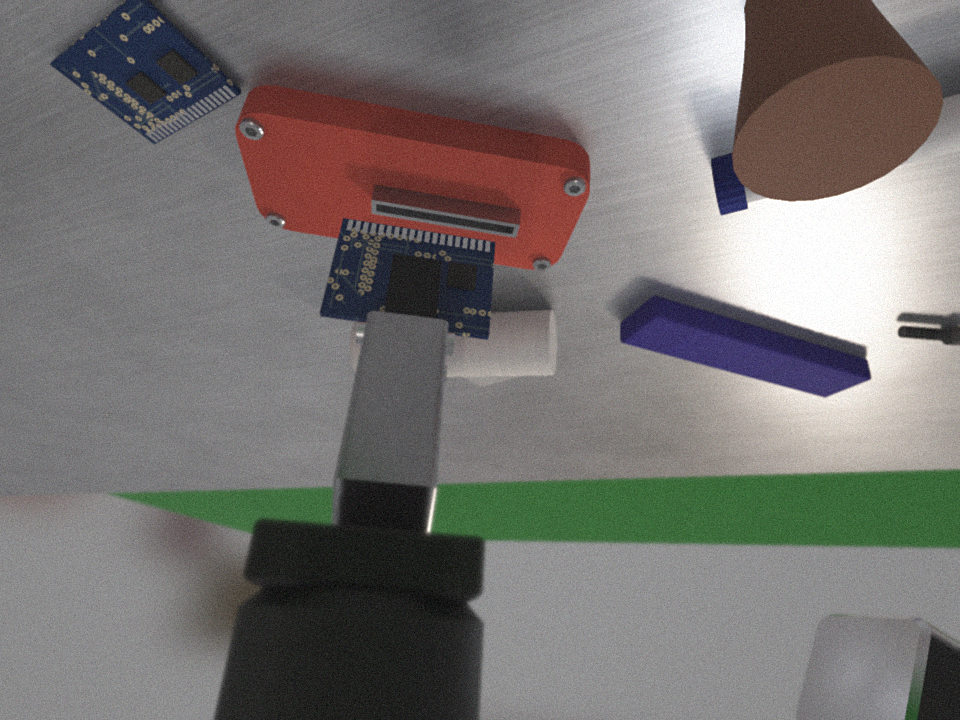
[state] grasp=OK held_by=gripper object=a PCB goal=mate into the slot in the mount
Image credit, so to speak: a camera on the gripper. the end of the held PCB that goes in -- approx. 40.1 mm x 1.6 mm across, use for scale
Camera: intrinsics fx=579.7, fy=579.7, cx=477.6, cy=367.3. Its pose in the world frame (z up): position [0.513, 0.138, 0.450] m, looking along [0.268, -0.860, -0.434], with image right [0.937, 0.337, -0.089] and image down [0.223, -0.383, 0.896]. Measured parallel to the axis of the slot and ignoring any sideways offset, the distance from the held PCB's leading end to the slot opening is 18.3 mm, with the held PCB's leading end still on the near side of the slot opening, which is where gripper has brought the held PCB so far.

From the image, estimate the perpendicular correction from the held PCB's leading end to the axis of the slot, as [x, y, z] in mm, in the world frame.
[9.1, -14.1, 0.0]

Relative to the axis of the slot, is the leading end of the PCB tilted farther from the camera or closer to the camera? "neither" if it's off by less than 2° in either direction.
Farther

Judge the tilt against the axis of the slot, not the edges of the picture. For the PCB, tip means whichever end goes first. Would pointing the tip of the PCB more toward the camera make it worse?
No

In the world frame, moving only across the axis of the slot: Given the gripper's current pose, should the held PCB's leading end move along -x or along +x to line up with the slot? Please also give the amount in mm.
+x, 9.1 mm

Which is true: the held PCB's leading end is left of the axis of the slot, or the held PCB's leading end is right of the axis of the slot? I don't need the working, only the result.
Left

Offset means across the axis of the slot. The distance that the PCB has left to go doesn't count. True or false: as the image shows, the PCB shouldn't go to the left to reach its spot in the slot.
True

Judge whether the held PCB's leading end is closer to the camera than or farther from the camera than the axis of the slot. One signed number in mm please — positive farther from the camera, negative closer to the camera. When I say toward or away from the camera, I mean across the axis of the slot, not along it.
-15.4

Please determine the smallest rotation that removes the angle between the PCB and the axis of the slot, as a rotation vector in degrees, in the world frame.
[4, 0, 0]

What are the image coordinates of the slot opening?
[445, 219]

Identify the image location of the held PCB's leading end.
[420, 231]

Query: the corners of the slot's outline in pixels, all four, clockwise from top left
[376, 203], [514, 227], [512, 234], [376, 211]

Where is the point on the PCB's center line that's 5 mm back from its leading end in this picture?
[418, 246]

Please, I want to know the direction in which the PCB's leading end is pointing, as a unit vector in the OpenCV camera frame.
[0.07, -0.86, 0.50]

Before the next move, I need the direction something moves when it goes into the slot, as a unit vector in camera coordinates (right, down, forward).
[0.09, -0.90, 0.43]

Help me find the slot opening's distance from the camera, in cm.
18.1 cm

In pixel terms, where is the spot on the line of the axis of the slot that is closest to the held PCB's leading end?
[438, 269]

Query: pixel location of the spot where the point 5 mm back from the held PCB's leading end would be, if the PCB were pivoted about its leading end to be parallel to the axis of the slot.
[417, 246]

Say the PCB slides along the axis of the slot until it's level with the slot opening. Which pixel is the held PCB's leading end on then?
[428, 179]

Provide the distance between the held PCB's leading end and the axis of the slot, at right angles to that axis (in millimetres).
16.8 mm
